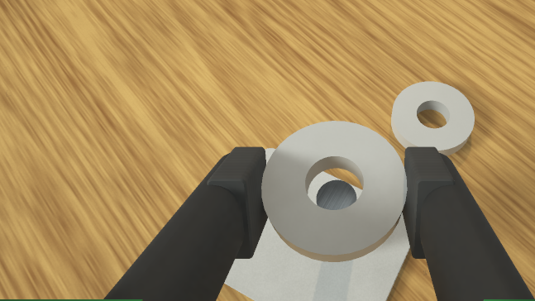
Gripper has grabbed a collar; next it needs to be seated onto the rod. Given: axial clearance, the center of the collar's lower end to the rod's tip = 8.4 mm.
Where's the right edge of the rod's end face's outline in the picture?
(356,196)

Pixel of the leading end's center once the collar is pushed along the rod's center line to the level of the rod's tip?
(336,202)

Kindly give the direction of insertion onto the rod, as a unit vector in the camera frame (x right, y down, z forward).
[0.00, 0.48, 0.88]

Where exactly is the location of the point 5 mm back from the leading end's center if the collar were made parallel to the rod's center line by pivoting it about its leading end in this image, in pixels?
(334,187)

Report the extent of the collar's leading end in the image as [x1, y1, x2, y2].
[267, 134, 403, 262]

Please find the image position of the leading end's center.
(335,193)

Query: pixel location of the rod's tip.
(336,198)

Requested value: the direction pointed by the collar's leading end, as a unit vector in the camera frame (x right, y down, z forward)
[0.00, 0.48, 0.88]

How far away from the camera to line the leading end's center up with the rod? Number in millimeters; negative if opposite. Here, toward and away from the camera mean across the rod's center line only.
1.5

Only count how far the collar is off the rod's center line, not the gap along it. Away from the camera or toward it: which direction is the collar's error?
Toward the camera.

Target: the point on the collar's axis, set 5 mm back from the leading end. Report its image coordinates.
(334,186)
